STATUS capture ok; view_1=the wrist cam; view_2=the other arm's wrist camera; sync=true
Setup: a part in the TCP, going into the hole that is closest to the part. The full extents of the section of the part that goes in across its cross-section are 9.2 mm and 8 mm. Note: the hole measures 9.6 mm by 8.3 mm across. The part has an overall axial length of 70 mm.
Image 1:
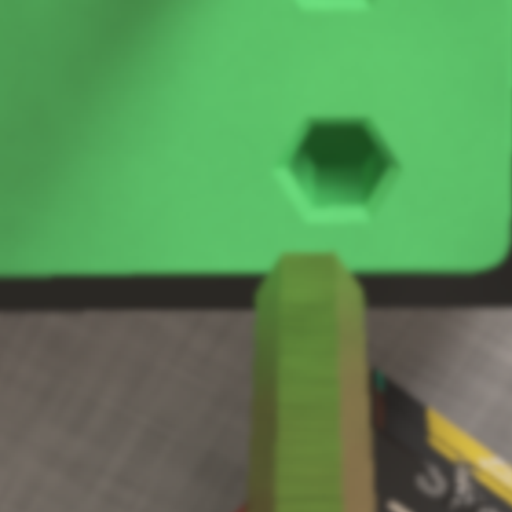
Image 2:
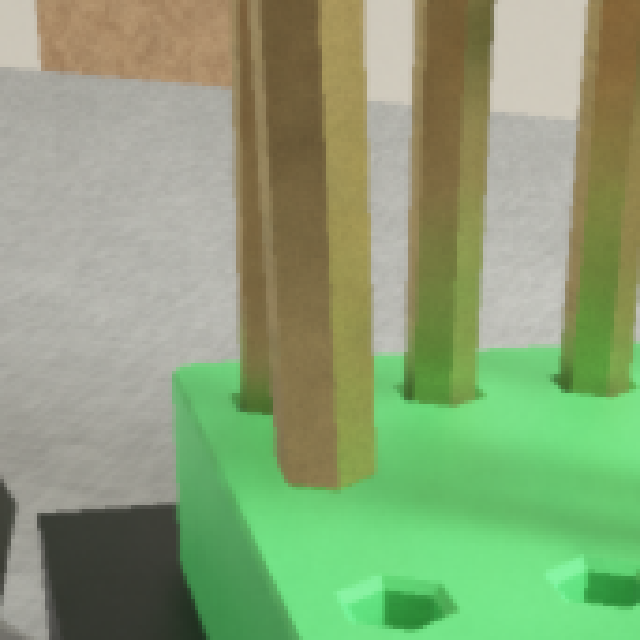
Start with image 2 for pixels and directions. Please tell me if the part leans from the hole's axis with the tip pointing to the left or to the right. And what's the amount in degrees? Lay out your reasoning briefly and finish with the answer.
Tip at (326, 474)
30 mm back along its center line: (311, 123)
If it were straight, that would be at (326, 121)
The difference has a component of 15.6 px to the left
At about 12.7 px/mm, that's 15.6 / 12.7 = 1.2 mm
Its tail end leans asin(1.2 / 30) = 2° that way, so its tip points to the right
Final answer: 2° right
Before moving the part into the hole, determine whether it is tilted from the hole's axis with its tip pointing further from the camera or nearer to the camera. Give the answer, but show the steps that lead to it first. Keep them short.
If it were straight, the part would be seen about 68° from end-on
It's seen about 66° from end-on
Its tail end leans 68 - 66 = 2° nearer to the camera, so its tip points further from the camera
Final answer: Further
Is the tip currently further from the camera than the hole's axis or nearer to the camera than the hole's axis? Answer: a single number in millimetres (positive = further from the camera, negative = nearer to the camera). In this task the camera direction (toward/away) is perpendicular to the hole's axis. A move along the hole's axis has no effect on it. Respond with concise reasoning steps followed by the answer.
Image 2: tip at (326, 474), hole at (396, 601)
Image 1: tip at (309, 289), hole at (337, 170)
Let g be the gap along the axis, d the offset away from image 2's camera, and s the offset to the right in image 2
s ≈ -6.5 mm
In image 2 it looks 11.1 mm out along the axis: 0.9 g + 0.44 d + 0.01 s = 11.1
In image 1 it looks -2.3 mm across the axis (right is positive): -0.97 d + 0.23 s = -2.3
Solving: g = 12.0 mm, d = 0.8 mm
Final answer: 0.8
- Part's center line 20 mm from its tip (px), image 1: (310, 415)
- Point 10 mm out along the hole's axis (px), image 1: (337, 215)
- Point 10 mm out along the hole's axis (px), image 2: (399, 501)
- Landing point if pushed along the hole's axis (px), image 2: (326, 596)
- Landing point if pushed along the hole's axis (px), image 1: (312, 231)
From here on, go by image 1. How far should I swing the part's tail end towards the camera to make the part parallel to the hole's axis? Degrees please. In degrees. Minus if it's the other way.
3
